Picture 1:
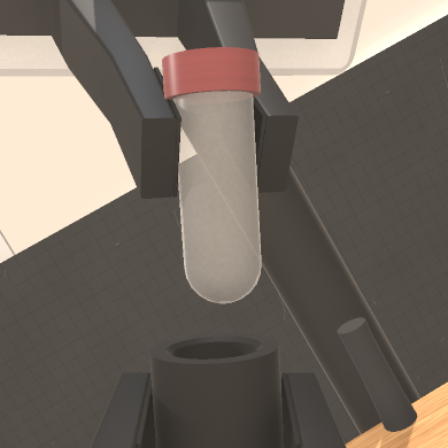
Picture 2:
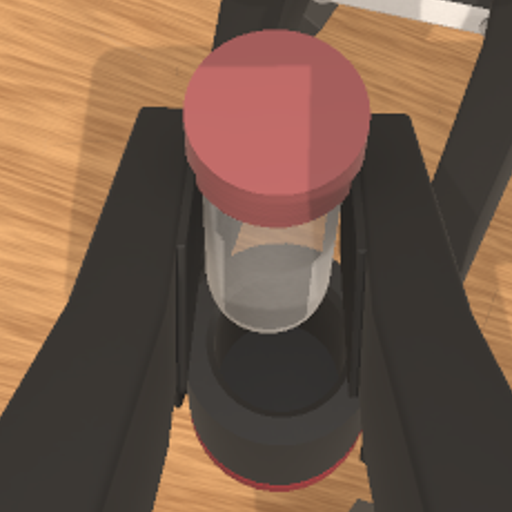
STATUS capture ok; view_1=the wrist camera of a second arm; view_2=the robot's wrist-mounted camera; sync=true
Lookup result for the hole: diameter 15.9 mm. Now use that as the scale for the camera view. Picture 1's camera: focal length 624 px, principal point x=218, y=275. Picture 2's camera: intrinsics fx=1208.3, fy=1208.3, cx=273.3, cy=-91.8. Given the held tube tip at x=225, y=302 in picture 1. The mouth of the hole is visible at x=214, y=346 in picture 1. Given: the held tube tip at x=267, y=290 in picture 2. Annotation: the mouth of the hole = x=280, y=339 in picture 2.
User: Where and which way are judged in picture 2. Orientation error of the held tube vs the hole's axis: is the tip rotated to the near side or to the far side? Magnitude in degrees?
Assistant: Near side, 1 degree
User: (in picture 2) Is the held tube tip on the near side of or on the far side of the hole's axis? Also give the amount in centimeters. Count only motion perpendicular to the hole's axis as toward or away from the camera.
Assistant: Far side, 0.3 cm
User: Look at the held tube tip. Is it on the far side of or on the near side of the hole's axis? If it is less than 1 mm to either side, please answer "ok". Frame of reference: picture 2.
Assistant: Far side
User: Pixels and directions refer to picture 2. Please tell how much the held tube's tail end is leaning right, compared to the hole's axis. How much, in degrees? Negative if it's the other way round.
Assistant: +1
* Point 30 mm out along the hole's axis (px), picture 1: x=205, y=181
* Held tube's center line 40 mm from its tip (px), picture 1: x=211, y=69
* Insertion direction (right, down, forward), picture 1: [0.05, 0.99, 0.12]
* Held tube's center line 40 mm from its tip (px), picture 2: x=276, y=119
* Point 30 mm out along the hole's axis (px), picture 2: x=285, y=240
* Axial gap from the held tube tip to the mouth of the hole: 0.9 cm
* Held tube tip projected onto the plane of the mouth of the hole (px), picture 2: x=266, y=316
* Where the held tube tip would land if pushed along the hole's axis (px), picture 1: x=227, y=349
